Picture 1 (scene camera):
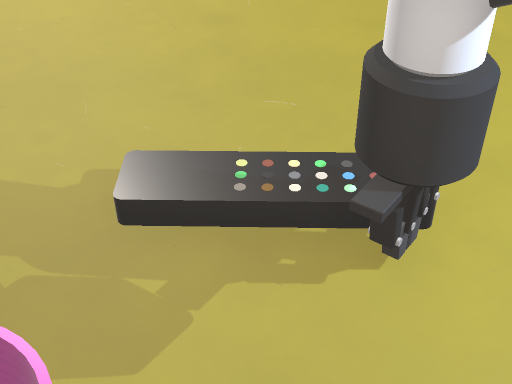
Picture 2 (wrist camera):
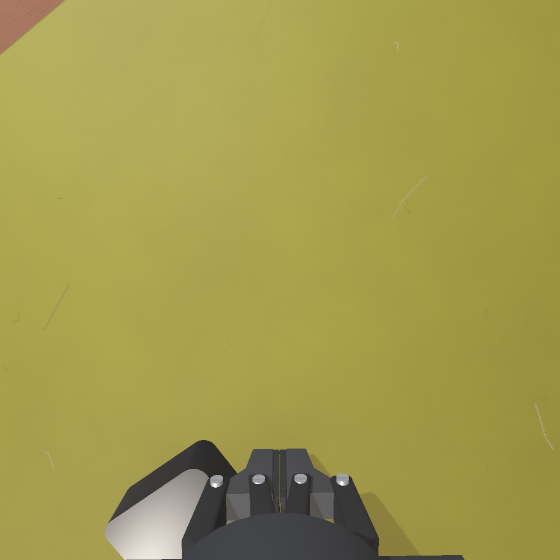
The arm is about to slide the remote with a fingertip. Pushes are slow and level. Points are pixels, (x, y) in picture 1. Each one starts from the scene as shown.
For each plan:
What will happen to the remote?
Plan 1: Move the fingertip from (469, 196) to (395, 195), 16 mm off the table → It slides along with almost no turn.
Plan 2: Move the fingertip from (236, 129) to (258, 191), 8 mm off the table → It slides, and turns counterclockwise by about 25° (seen from above).
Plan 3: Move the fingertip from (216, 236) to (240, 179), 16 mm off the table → It slides, and turns clockwise by about 20° (seen from above).
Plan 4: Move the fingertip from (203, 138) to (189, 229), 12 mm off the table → It slides, and turns counterclockwise by about 40° (seen from above).
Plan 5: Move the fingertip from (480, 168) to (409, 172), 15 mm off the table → It slides along with almost no turn.
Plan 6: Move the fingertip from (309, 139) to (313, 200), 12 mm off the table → It slides, and turns clockwise by about 30° (seen from above).
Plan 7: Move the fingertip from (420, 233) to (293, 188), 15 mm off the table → It slides, and turns counterclockwise by about 20° (seen from above).
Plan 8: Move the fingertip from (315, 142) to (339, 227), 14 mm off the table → It slides, and turns clockwise by about 45° (seen from above).
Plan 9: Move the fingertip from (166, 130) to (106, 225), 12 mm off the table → It slides, and turns counterclockwise by about 30° (seen from above).
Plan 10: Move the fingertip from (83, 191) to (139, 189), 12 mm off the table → It slides along with almost no turn.
